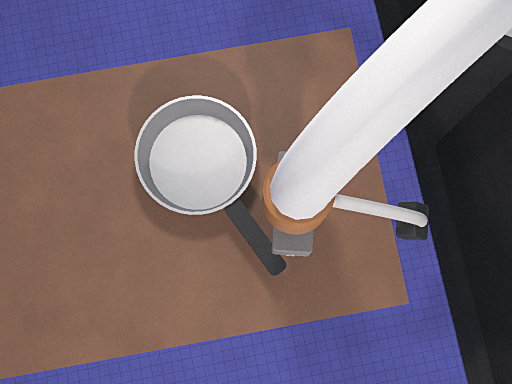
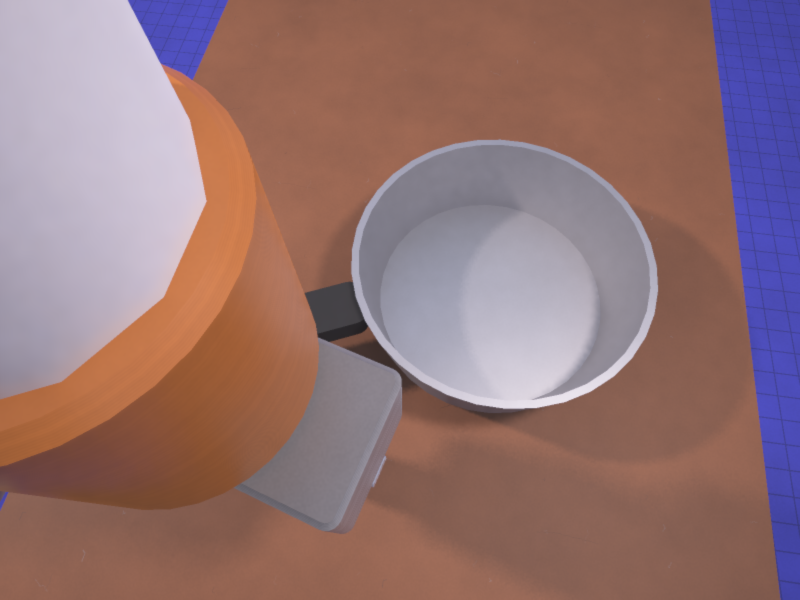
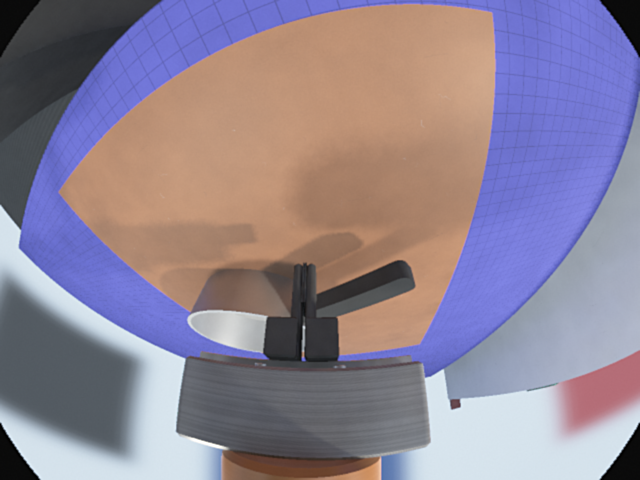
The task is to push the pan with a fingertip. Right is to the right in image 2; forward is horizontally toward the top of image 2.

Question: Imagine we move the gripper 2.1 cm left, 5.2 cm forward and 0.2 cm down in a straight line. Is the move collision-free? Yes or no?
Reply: No
